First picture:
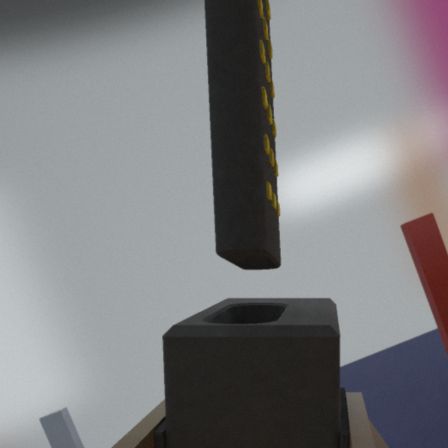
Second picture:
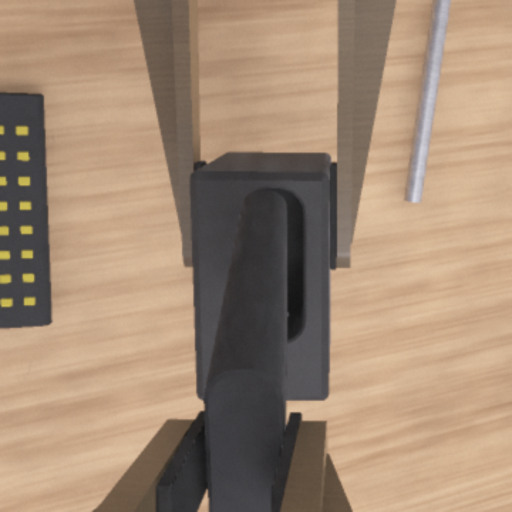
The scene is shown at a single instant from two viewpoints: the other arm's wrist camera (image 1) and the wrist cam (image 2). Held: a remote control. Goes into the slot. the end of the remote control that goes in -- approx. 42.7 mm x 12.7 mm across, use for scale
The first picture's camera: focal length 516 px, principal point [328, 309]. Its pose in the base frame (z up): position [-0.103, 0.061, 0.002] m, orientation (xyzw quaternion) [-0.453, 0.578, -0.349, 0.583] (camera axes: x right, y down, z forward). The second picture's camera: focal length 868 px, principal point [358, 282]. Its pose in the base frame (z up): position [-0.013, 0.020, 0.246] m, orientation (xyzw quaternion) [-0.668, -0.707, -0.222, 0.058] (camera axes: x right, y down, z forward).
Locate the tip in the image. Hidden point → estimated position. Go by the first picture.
[252, 262]

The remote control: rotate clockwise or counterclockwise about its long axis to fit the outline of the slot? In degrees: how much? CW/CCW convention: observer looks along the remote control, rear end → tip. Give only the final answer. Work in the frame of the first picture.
0°

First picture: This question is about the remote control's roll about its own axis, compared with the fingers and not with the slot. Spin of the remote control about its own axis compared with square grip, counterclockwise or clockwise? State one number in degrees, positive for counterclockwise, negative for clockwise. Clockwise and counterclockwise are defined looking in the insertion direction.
0

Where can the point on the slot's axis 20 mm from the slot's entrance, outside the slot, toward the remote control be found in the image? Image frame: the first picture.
[249, 241]

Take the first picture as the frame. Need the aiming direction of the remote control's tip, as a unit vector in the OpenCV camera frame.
[0.05, 1.00, -0.02]

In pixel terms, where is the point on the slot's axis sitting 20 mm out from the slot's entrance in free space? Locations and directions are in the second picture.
[269, 281]

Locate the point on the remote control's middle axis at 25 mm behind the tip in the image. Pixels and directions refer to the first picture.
[248, 172]

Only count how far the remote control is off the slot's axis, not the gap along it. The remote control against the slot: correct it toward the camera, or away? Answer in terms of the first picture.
away

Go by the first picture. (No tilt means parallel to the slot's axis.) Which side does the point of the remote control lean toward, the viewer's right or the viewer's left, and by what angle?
The viewer's right, 2°

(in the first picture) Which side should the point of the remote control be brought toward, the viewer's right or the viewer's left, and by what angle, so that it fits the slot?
The viewer's left, 2°

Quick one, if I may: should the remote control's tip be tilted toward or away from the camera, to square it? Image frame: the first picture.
Away

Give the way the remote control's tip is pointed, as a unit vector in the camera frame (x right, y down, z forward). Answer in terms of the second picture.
[-0.07, -0.35, 0.93]

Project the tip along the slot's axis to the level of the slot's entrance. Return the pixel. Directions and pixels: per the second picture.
[269, 252]

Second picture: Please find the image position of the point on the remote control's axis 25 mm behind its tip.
[262, 292]

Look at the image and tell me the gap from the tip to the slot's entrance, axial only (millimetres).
14.1

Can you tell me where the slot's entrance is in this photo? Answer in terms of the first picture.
[250, 311]

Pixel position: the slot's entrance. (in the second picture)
[274, 267]

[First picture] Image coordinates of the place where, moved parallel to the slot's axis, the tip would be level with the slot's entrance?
[253, 313]

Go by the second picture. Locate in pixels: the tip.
[265, 261]

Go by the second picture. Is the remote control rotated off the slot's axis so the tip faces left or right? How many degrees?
3° left

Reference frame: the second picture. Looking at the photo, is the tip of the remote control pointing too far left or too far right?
It's pointing too far left.

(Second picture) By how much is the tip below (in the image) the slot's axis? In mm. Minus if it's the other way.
-4.5

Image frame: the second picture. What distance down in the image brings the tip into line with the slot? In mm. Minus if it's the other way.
+4.5
